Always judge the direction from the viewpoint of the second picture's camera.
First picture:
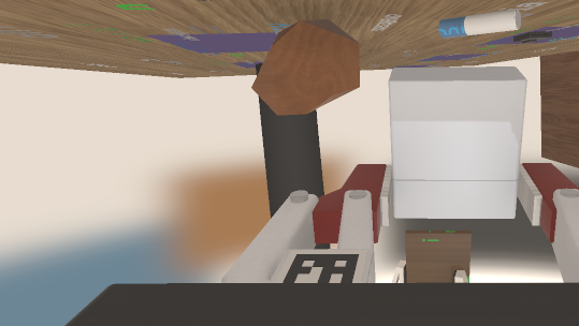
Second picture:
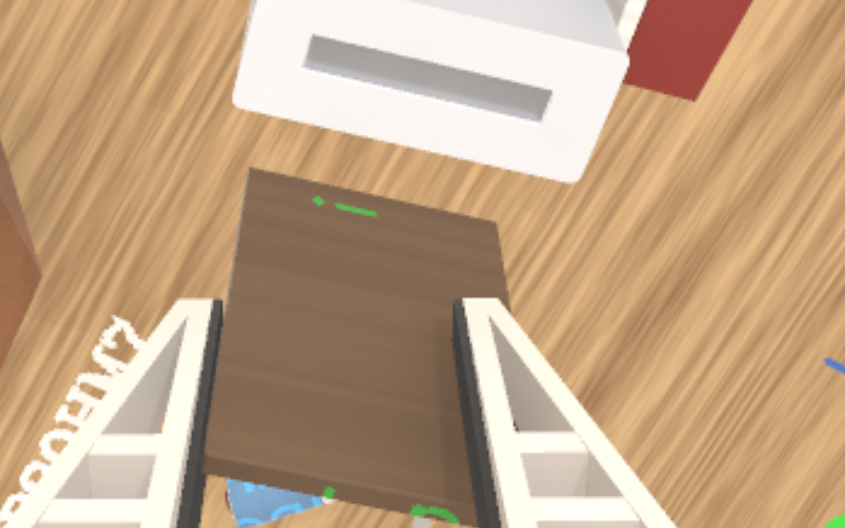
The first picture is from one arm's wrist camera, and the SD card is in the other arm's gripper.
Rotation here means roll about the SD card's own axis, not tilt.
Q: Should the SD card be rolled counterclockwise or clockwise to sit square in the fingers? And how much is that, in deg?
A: counterclockwise, 15°
